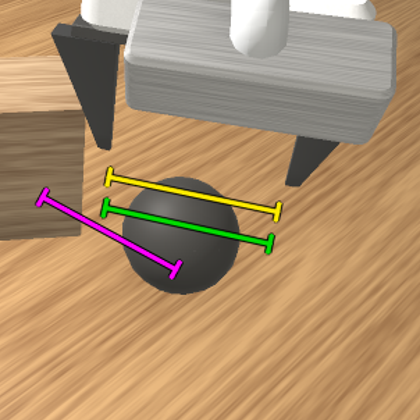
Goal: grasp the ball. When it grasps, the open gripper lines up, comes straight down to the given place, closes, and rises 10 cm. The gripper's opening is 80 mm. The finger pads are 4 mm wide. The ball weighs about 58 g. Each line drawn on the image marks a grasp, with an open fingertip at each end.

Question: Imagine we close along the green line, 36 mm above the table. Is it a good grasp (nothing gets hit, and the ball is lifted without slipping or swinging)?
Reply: Yes.
